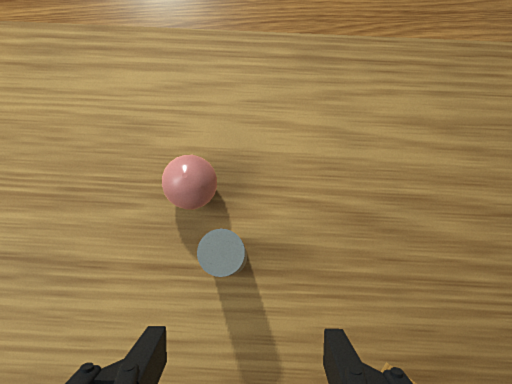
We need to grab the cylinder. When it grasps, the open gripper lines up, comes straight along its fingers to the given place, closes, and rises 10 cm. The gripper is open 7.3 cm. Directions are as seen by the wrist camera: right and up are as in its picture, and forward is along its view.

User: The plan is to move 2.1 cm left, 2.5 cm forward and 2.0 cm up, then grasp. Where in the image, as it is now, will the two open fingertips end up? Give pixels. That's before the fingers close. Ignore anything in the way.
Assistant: (137, 288) and (275, 290)

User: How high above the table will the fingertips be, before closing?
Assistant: 4.4 cm

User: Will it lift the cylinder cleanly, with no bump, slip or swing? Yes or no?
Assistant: No

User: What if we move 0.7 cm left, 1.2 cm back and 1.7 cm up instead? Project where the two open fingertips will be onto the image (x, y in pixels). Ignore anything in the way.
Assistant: (143, 316) and (312, 319)

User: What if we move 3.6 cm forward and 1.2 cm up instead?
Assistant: (181, 298) and (312, 300)

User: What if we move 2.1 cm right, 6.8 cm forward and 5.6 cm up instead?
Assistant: (223, 215) and (336, 216)
